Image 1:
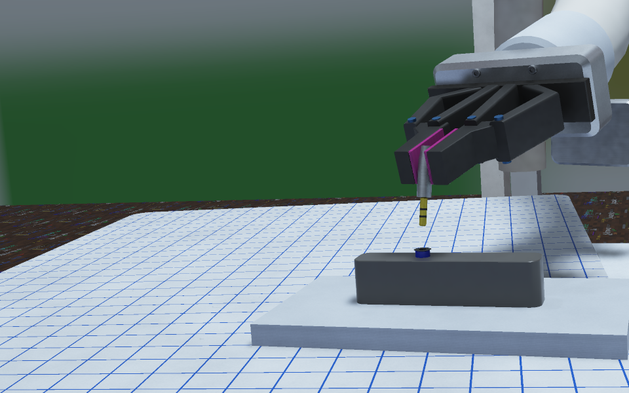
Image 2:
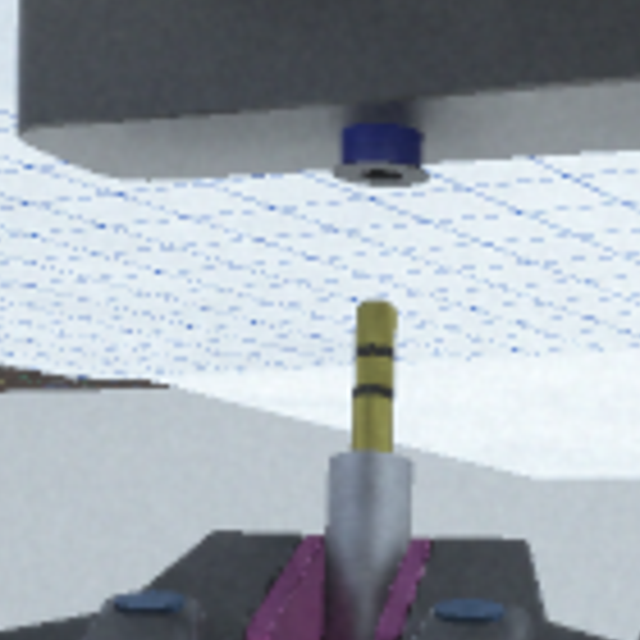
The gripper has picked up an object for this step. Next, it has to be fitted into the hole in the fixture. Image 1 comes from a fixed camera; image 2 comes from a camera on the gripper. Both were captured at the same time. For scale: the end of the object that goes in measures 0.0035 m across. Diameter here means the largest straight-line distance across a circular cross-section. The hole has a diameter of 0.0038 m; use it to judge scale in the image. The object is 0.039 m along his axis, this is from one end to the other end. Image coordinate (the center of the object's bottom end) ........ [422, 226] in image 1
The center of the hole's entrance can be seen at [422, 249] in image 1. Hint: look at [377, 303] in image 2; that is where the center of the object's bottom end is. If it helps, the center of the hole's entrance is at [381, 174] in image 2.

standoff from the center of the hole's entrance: 11.2 mm
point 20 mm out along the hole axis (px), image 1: [420, 208]

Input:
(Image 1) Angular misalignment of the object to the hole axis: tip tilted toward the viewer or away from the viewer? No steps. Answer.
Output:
toward

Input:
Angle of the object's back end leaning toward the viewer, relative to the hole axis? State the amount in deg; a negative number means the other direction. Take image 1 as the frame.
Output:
-9

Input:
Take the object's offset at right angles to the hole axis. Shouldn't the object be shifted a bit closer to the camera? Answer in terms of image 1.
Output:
Yes
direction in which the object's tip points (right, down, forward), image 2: [0.02, -0.99, 0.16]

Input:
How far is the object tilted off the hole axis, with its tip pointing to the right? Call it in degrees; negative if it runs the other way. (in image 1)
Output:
-6

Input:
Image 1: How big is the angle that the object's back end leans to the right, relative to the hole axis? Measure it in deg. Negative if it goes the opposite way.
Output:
+6
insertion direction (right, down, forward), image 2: [0.03, -1.00, -0.02]
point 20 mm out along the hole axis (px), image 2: [375, 408]
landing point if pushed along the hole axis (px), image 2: [380, 171]

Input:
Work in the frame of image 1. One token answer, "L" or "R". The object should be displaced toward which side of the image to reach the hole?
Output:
L

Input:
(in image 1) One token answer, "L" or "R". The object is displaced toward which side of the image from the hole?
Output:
R
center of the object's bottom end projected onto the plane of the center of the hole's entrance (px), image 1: [423, 248]
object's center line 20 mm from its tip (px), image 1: [424, 184]

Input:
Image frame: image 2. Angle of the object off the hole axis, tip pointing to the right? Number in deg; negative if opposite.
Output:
+1

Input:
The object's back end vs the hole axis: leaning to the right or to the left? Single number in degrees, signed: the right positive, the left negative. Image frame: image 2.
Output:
-1

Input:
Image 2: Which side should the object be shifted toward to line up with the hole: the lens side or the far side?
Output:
the far side

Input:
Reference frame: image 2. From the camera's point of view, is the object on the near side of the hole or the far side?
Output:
The near side.
